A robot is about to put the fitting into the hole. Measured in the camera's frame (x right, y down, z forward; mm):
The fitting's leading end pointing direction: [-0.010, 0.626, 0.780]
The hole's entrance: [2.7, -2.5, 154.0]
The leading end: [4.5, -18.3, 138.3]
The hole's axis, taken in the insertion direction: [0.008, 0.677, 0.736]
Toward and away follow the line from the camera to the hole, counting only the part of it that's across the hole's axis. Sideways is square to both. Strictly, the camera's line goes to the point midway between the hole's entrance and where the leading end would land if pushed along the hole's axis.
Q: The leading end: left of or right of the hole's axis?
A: right

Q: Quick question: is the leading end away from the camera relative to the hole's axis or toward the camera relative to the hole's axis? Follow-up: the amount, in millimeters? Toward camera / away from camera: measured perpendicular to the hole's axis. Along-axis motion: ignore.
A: away, 1.0 mm

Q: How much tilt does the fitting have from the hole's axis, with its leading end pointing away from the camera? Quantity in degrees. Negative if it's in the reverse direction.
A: 4

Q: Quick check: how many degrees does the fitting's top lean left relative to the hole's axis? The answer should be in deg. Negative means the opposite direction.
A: -1
